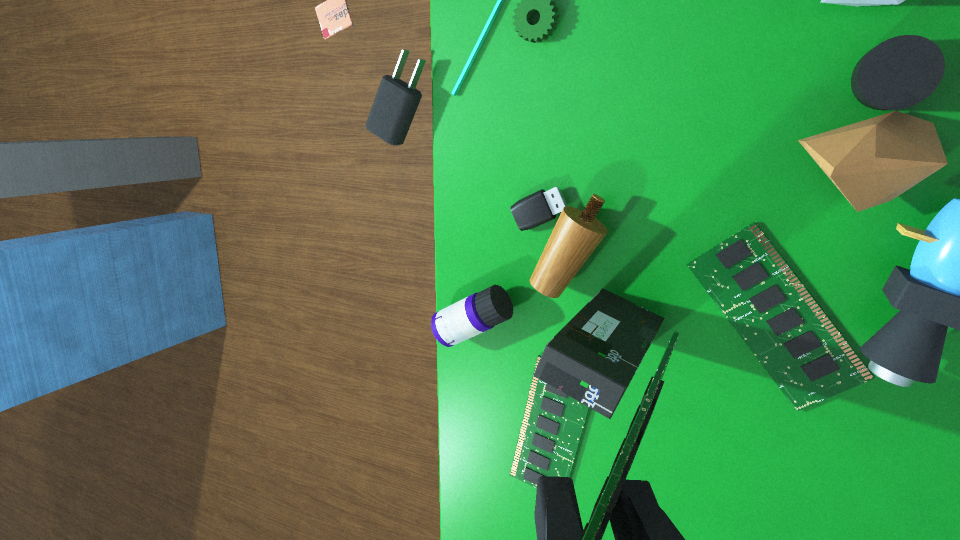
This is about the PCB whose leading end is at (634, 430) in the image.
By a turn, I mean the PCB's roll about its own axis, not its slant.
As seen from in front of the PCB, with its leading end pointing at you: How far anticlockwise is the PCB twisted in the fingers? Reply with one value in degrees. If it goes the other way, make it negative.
-28

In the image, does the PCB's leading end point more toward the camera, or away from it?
toward

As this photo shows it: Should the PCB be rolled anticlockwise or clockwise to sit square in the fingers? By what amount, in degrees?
28° anticlockwise
